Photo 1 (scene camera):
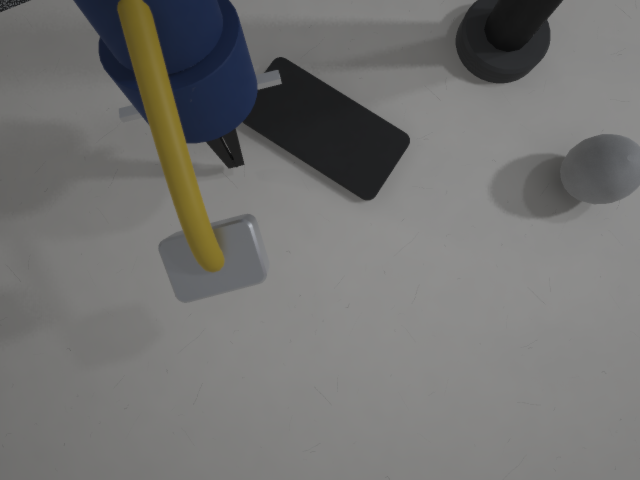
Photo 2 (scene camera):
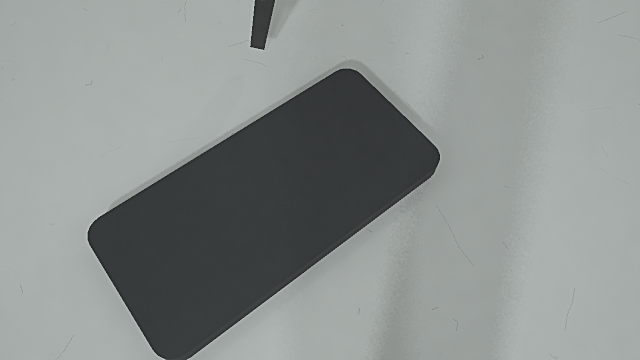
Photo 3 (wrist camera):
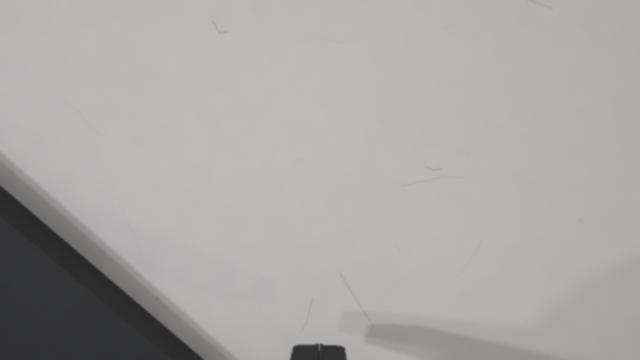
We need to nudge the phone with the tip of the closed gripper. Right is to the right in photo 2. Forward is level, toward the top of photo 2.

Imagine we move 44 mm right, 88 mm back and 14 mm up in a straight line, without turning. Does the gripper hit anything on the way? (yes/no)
no
